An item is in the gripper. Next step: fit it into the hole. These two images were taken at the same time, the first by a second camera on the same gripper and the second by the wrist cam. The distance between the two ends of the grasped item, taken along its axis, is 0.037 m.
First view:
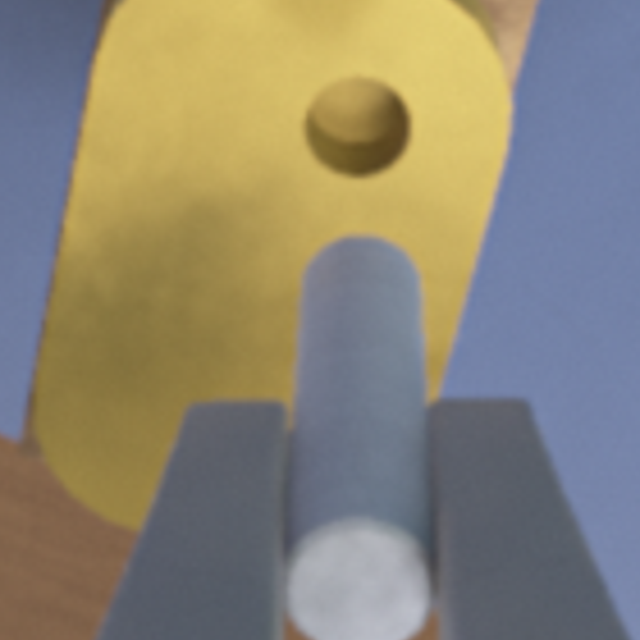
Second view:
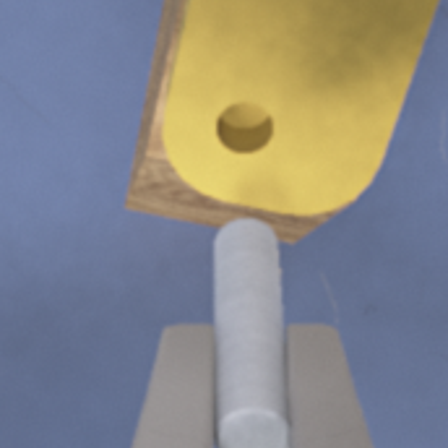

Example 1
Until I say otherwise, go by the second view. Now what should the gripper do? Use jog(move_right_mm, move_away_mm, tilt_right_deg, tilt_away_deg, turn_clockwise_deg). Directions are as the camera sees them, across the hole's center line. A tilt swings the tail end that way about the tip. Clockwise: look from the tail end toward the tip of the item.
jog(0.0, 0.0, -1, 0, 0)
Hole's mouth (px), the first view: [358, 127]
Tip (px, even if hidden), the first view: [361, 287]
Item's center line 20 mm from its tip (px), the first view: [360, 430]
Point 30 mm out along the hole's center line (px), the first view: [360, 281]
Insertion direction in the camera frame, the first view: [-0.02, -0.42, 0.91]
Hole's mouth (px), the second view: [244, 128]
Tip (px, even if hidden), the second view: [246, 243]
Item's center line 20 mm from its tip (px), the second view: [249, 338]
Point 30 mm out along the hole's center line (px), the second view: [246, 239]
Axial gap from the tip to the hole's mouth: 31 mm
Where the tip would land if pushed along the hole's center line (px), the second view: [244, 128]
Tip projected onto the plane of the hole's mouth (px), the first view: [358, 127]
